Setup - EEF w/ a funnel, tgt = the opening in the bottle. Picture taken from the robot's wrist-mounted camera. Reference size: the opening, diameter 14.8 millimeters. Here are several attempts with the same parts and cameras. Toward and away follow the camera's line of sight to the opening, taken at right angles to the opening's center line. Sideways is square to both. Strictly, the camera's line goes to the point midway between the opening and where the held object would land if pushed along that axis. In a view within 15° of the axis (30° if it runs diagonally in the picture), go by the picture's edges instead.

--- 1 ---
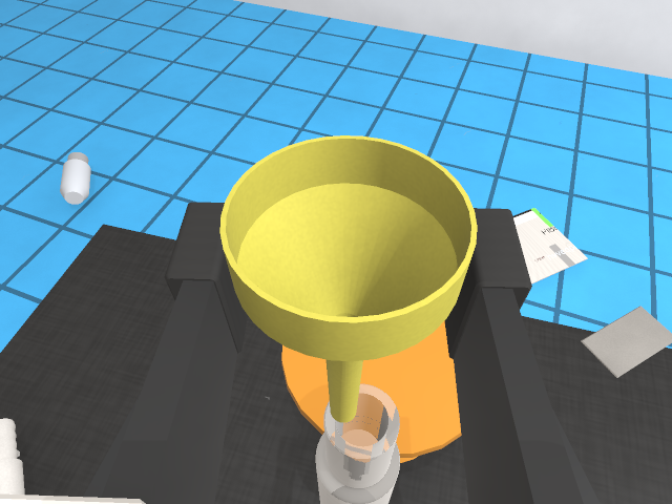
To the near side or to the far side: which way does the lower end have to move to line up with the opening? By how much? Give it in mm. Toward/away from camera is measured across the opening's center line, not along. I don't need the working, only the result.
1.0 mm to the far side

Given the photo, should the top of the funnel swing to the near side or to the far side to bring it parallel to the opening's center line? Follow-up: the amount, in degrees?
0.0°

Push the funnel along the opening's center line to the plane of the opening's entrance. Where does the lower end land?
(343, 420)

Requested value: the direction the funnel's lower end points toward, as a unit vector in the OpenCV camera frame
[0.00, 0.64, 0.77]

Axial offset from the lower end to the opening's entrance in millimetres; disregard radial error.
7.9 mm

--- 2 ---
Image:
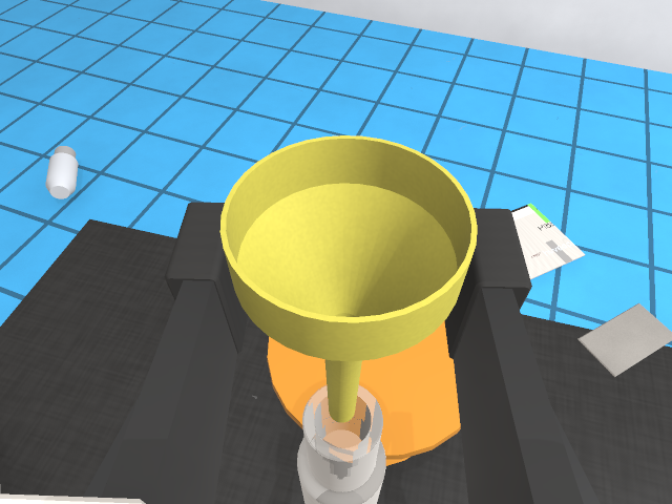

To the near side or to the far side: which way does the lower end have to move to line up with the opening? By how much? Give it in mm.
2.3 mm to the near side

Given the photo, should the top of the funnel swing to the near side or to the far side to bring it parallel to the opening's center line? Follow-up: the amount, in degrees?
0.0°

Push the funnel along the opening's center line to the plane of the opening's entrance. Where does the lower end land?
(341, 409)

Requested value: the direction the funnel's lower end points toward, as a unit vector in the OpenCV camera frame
[0.00, 0.64, 0.77]

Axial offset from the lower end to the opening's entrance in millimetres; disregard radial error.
0.2 mm

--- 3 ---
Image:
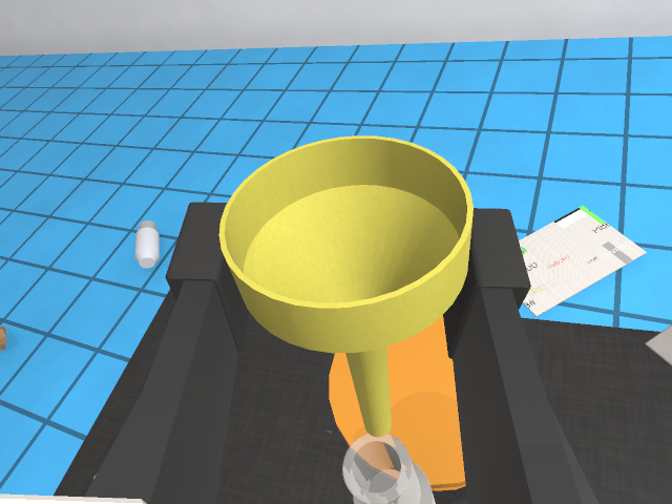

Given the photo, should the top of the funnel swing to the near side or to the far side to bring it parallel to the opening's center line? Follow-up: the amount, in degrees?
0.8° to the near side

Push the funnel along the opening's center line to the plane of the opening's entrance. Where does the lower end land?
(393, 460)

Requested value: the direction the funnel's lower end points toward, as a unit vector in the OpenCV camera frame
[0.13, 0.68, 0.72]

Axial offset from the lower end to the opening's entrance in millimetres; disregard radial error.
29.3 mm
